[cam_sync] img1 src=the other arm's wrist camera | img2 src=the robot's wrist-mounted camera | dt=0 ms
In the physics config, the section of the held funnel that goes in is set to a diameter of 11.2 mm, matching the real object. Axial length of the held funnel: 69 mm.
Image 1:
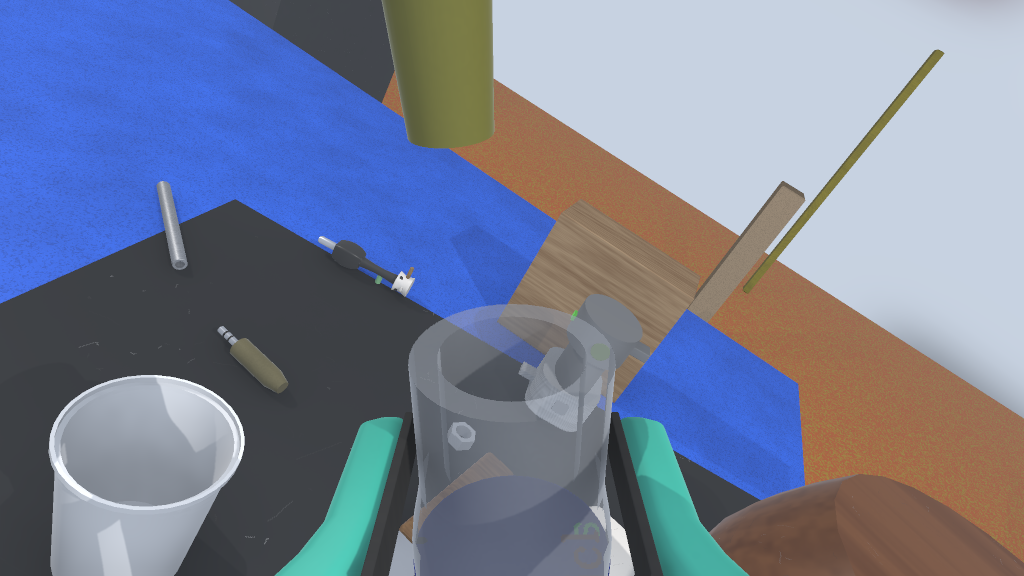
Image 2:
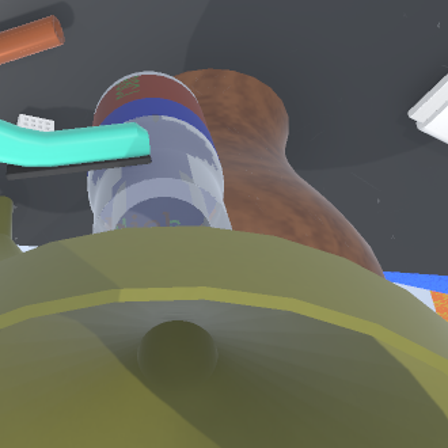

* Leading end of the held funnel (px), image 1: (451, 133)
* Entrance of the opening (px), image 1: (511, 354)
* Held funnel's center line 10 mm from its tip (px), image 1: (440, 30)
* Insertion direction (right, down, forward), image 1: [0.00, 0.88, 0.47]
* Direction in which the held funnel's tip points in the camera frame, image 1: [0.05, 0.85, 0.52]
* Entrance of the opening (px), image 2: (163, 244)
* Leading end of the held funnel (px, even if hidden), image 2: (177, 277)
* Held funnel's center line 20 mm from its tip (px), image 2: (177, 342)
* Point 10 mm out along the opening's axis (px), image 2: (166, 268)
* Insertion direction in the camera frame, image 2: [-0.08, -0.41, 0.91]
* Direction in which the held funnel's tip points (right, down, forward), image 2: [-0.01, -0.37, 0.93]
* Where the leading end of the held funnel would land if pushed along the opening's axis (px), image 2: (167, 211)
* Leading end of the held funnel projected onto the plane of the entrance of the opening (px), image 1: (461, 348)
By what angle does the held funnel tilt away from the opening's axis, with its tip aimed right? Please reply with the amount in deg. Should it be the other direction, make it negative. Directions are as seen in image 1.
2.9
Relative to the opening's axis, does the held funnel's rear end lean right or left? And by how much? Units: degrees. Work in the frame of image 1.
2.9° left
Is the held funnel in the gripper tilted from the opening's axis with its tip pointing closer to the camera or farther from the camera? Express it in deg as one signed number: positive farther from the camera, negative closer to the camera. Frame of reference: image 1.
3.5
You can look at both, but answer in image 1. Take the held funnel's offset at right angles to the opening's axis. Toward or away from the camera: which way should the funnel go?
Toward the camera
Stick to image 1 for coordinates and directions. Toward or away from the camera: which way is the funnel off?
Away from the camera
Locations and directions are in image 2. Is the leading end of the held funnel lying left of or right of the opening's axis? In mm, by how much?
2 mm right
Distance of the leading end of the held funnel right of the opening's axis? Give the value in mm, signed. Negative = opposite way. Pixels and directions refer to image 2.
2
